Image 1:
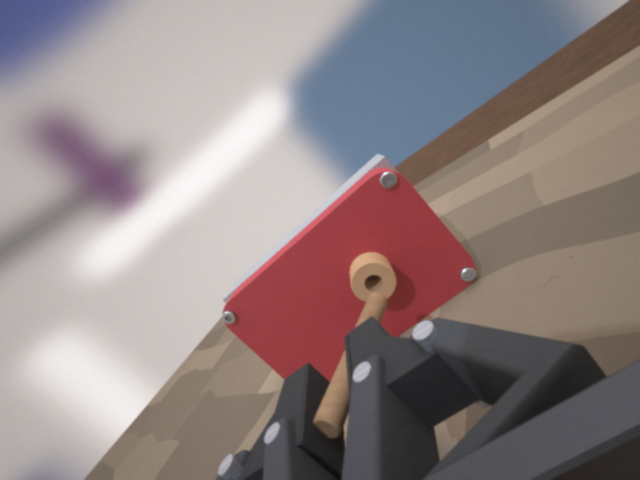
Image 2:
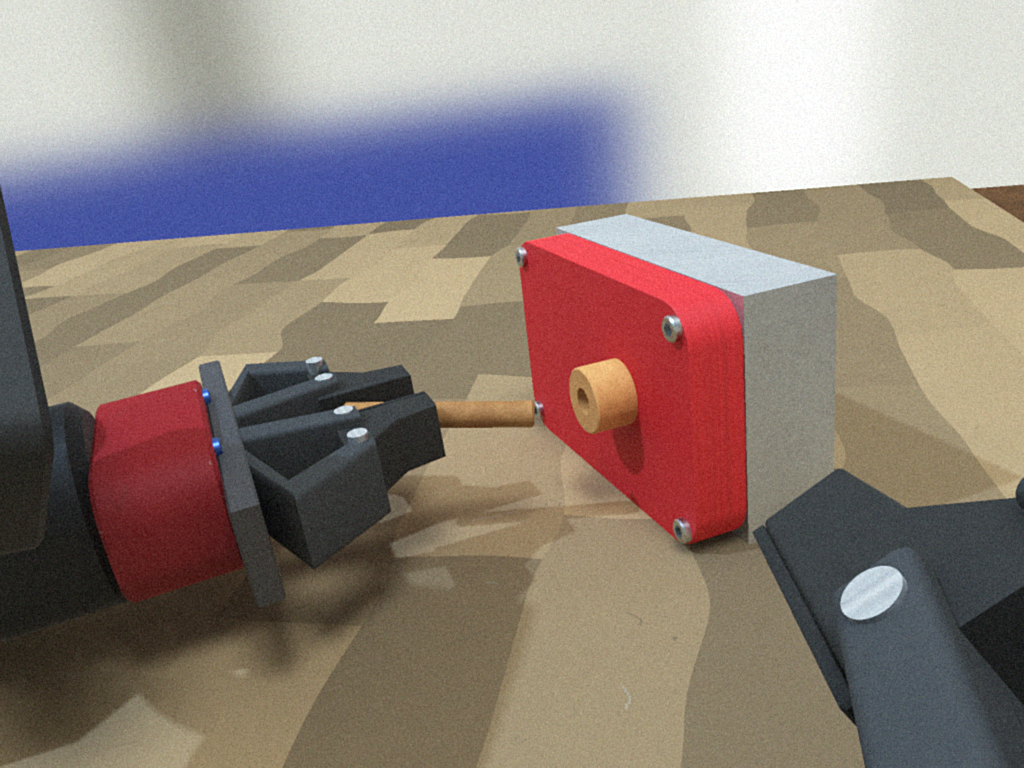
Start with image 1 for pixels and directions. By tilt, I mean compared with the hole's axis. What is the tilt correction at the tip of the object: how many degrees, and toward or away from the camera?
5° away from the camera
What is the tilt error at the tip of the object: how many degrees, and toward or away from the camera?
5° toward the camera
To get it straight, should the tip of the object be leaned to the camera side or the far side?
Lean it 5° to the far side.
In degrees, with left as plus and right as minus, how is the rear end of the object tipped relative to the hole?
+23°
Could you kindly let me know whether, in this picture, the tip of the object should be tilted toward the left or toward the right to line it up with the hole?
The tip should be tilted toward the left.
